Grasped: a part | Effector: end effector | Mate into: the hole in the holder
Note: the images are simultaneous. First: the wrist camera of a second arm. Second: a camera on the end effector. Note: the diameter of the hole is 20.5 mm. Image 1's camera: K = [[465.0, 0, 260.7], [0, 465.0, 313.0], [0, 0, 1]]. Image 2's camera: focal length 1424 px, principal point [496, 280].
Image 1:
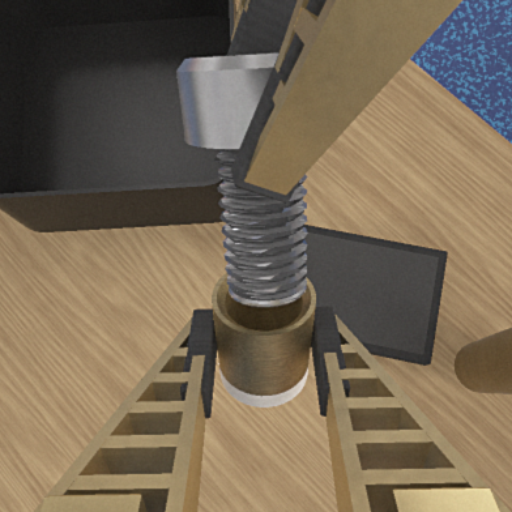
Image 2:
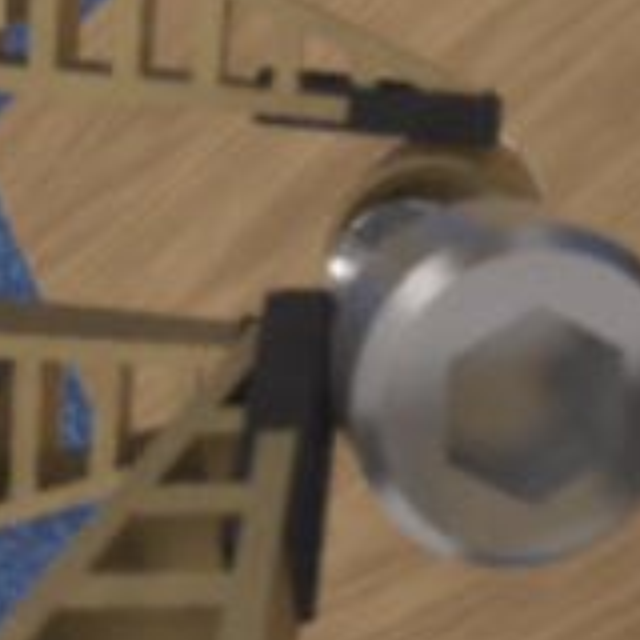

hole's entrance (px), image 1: [263, 295]
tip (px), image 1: [267, 289]
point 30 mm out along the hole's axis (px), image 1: [263, 195]
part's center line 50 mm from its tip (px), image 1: [255, 59]
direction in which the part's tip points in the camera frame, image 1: [0.05, 0.87, 0.49]
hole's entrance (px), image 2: [434, 265]
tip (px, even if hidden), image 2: [407, 279]
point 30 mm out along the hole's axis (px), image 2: [410, 331]
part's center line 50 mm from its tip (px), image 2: [533, 403]
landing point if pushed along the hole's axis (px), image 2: [411, 269]
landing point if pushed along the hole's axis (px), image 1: [267, 303]
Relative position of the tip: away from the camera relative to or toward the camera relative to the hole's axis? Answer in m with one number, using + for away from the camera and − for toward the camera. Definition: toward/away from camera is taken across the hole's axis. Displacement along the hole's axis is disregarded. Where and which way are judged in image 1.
-0.0027
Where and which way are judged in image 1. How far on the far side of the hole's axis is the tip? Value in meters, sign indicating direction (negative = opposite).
-0.0027
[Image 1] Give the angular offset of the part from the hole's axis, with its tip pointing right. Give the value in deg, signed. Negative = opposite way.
3
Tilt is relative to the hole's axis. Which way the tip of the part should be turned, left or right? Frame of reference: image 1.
It should be turned to the left.
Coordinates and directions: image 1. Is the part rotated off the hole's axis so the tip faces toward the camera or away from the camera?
toward
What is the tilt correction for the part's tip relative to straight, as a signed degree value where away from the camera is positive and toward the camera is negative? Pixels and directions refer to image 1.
+18°
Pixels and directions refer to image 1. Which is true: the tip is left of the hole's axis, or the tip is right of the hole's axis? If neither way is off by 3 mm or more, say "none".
none
